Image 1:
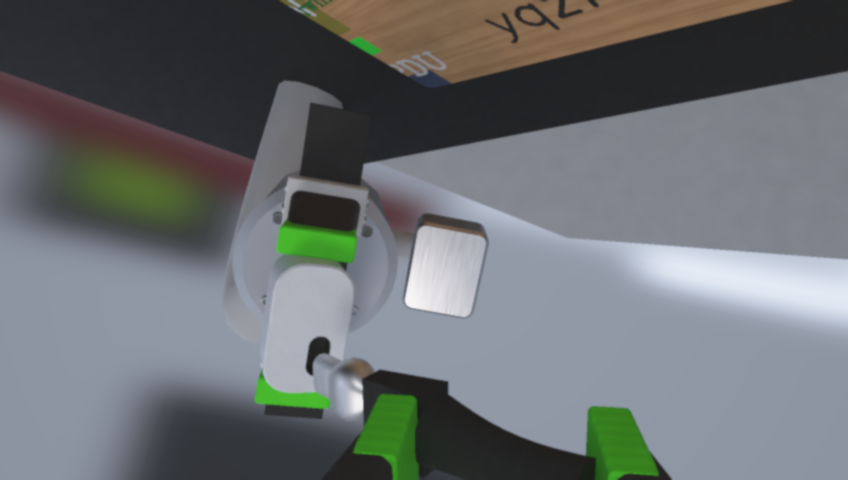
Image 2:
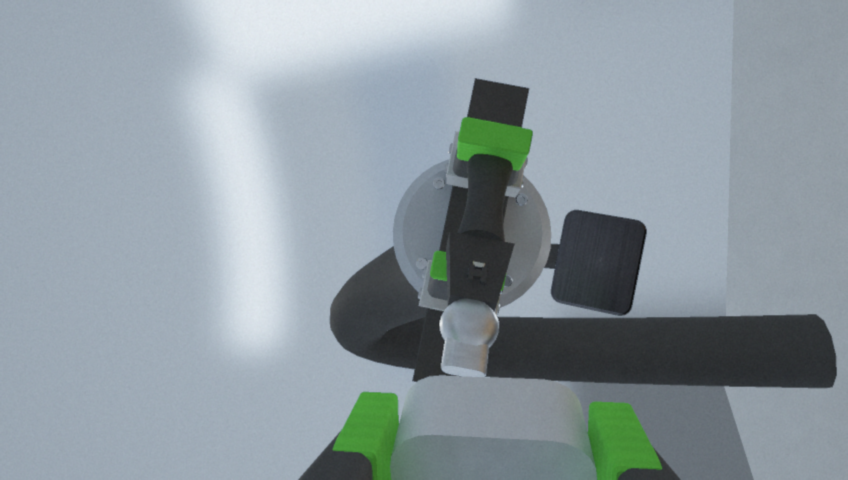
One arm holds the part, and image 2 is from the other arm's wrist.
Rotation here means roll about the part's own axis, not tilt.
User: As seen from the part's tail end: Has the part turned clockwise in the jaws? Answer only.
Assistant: yes
